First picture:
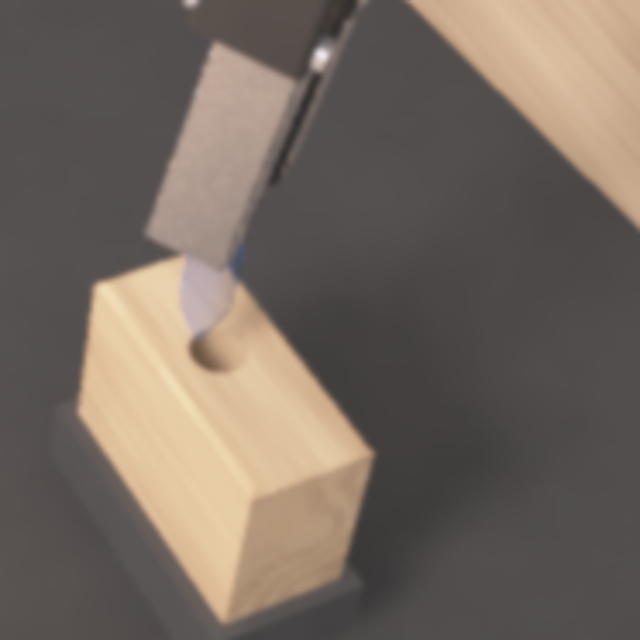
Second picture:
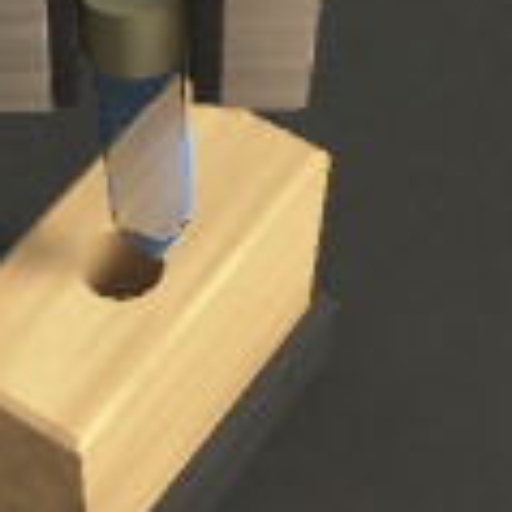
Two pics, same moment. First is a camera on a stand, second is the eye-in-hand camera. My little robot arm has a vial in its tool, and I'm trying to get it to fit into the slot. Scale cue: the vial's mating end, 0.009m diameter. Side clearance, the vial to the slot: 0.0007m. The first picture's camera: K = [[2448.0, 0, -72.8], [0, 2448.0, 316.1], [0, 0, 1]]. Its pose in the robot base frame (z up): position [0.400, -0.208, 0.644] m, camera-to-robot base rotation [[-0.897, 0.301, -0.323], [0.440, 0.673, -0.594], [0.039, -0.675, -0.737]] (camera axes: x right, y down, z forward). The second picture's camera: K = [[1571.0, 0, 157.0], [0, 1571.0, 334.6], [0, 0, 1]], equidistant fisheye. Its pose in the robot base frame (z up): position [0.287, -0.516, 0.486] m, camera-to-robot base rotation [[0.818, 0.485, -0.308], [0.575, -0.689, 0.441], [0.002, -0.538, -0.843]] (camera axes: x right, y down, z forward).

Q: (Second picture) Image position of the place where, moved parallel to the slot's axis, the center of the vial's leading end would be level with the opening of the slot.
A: [155, 283]
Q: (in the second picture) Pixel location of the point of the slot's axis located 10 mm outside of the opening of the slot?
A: [119, 213]
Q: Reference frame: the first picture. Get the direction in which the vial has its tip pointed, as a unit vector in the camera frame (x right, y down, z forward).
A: [-0.07, 0.71, 0.71]
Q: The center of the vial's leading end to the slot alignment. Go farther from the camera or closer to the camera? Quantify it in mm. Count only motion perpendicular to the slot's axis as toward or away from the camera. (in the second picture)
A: 2.8 mm farther
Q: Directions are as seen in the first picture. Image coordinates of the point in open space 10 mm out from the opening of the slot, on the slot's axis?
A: [225, 311]
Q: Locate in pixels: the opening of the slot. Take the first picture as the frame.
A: [217, 350]
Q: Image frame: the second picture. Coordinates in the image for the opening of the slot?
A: [121, 264]
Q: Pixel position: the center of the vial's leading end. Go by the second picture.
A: [155, 252]
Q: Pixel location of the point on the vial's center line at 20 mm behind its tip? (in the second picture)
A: [145, 139]
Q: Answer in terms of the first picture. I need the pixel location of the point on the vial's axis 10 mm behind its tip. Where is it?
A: [206, 292]
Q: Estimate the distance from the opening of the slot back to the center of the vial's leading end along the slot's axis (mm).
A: 6.2
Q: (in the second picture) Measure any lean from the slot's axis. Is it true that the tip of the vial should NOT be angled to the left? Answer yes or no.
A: no
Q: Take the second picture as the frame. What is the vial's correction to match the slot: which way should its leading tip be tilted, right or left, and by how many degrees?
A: Left, 3 degrees
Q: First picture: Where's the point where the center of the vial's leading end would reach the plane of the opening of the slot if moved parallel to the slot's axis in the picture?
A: [193, 359]
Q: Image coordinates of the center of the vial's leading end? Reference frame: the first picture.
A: [198, 335]
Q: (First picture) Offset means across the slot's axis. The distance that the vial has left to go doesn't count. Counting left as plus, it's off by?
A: 3.8 mm
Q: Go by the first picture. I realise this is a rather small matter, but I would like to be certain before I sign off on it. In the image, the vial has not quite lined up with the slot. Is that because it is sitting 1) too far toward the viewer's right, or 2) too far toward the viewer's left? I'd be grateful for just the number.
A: 2
